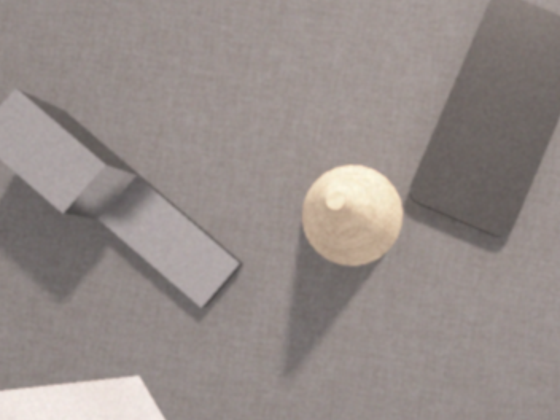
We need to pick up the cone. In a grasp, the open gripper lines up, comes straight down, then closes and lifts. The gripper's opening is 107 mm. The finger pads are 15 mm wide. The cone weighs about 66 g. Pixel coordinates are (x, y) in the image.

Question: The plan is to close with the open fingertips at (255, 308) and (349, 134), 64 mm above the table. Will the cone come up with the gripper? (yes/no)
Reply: no
